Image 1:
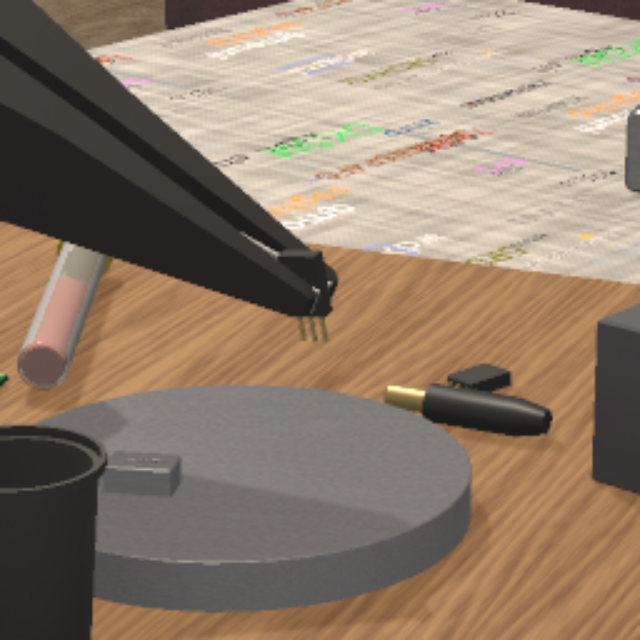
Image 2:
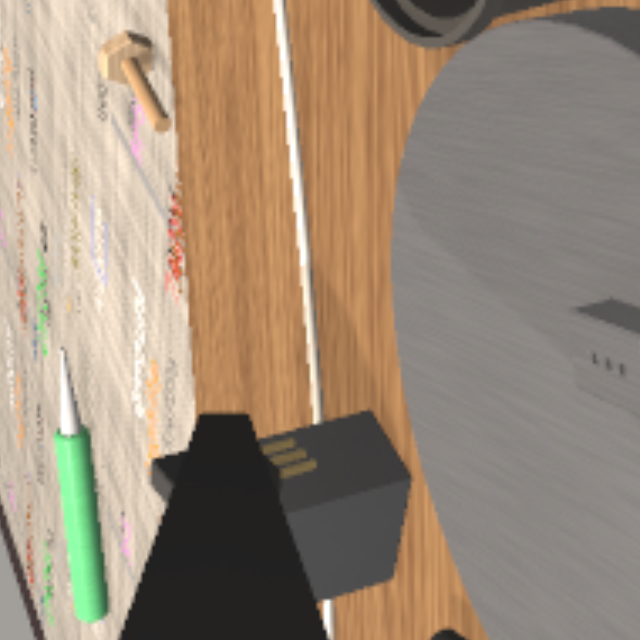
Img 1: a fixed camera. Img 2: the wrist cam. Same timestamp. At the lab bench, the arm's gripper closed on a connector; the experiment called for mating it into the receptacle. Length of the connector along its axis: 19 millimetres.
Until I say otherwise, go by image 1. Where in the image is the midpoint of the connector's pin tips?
[315, 341]
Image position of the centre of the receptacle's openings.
[142, 460]
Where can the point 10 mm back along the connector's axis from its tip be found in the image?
[306, 295]
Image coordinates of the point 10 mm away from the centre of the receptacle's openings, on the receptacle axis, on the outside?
[140, 414]
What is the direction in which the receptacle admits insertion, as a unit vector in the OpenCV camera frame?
[0.00, 0.92, 0.39]
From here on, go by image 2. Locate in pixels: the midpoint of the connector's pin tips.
[304, 452]
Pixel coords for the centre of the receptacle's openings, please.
[606, 364]
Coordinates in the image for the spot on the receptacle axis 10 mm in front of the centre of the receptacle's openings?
[525, 385]
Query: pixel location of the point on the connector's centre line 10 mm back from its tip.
[234, 472]
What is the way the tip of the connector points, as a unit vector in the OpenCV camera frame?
[0.87, -0.11, 0.47]
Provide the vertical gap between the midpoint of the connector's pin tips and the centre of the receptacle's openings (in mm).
23.0 mm
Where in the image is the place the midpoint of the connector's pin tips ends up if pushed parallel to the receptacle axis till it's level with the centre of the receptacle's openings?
[467, 408]
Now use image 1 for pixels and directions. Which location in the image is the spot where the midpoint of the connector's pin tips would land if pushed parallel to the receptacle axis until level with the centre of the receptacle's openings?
[315, 446]
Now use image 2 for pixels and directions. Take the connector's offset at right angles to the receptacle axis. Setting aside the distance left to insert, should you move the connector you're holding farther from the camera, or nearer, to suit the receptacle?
Nearer
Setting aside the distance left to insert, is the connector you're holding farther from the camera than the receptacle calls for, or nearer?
Farther
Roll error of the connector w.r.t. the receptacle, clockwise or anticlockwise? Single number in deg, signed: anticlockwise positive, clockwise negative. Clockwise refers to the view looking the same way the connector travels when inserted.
-17
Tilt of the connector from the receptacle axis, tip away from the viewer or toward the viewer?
away
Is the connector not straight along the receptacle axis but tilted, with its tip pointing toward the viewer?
no
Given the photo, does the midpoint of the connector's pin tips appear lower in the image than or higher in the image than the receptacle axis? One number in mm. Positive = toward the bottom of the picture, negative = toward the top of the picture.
0.8
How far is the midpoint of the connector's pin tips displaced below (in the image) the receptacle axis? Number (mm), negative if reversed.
0.8
